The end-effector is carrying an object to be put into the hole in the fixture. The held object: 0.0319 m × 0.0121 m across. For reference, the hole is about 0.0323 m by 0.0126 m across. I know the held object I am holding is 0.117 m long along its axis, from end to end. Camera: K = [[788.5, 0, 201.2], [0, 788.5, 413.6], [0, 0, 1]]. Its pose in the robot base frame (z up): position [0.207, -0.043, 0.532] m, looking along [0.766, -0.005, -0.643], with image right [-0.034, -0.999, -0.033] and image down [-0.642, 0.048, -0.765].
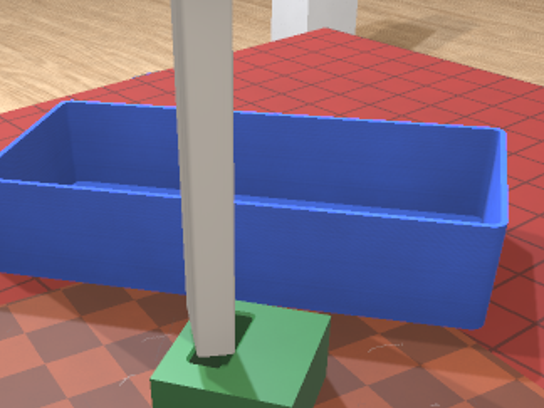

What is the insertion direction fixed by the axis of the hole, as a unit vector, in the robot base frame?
[0.00, 0.00, -1.00]
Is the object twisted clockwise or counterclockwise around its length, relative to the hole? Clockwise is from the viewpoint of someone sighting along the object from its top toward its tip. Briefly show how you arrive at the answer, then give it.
Across its tip, its midline runs from (191, 329) to (228, 325)
Matched to the hole, that would run from (192, 324) to (227, 330)
So it's rolled about 27° counterclockwise
Answer: Counterclockwise
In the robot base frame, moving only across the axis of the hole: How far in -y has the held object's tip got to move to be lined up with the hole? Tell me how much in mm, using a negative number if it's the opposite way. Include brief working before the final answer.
Move right ≈ 3.9 mm, along [-0.03, -1.00, 0.00]
Move away from the camera ≈ 3.8 mm, along [1.00, -0.03, 0.00]
y: 3.9 × -1.0 + 3.8 × -0.03 = -4.0 mm
Answer: 4.0
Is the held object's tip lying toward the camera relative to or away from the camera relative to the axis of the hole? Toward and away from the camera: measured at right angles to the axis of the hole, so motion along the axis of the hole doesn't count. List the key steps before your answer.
Tip at (209, 327), hole at (222, 337)
Gap along the axis ≈ 6.5 mm
Pushed straight in, it lands at (210, 343)
Its miss has a component of 6.5 px toward the camera
Scale that way ≈ 1.71 px/mm
Offset = 6.5 / 1.71 = 3.8 mm
Answer: Toward
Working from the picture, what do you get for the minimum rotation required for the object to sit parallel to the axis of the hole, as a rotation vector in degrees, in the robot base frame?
[0, 0, 0]
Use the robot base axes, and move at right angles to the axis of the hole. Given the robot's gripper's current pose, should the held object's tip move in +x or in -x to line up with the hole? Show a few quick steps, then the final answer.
Move right ≈ 3.9 mm, along [-0.03, -1.00, 0.00]
Move away from the camera ≈ 3.8 mm, along [1.00, -0.03, 0.00]
x: 3.9 × -0.03 + 3.8 × 1.0 = 3.7 mm
Answer: +x
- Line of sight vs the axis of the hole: 56 degrees
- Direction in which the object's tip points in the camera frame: [0.03, 0.77, 0.64]
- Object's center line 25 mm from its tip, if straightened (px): (207, 259)
